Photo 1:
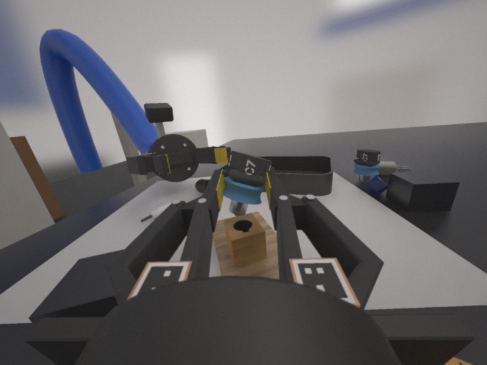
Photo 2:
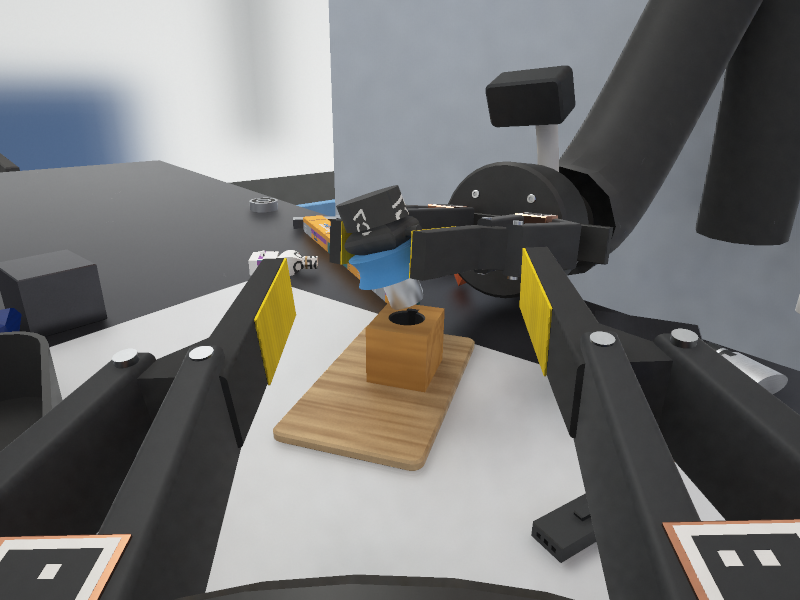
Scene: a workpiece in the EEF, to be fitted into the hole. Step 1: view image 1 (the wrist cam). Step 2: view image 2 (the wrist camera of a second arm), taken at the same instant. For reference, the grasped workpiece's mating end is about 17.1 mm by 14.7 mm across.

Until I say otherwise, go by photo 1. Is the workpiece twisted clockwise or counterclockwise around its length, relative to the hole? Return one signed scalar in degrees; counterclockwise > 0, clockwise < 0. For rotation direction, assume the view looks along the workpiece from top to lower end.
-19
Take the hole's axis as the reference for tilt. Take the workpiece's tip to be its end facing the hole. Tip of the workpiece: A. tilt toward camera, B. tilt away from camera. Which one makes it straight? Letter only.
B
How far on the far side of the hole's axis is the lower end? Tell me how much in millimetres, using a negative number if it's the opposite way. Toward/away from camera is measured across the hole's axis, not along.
5
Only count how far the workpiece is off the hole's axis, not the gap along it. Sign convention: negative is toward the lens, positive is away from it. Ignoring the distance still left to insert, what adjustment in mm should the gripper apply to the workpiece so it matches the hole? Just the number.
-5
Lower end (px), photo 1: x=237, y=211
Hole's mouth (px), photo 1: x=242, y=225
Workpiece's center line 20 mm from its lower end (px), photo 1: x=243, y=189
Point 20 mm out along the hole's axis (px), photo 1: x=240, y=203
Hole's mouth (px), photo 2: x=406, y=317
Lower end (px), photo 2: x=407, y=302
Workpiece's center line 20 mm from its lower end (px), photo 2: x=390, y=259
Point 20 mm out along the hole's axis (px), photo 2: x=407, y=275
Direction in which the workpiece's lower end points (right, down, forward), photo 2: [0.36, 0.89, 0.27]
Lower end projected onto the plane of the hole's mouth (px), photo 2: x=407, y=323
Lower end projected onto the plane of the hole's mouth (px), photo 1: x=238, y=222
